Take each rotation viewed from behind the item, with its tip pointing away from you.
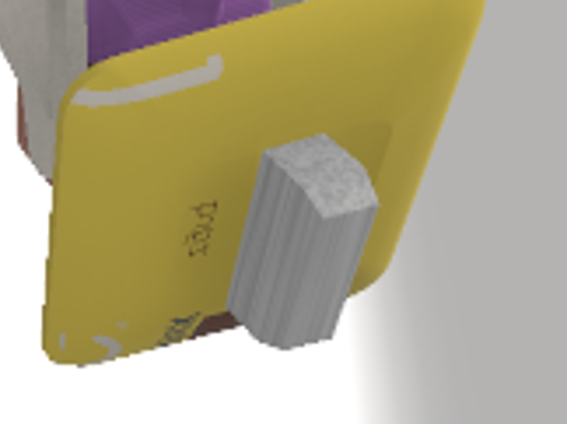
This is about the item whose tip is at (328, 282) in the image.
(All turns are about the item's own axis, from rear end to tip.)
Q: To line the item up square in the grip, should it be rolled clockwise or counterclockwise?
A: Counterclockwise
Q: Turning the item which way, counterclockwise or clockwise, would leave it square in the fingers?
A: Counterclockwise
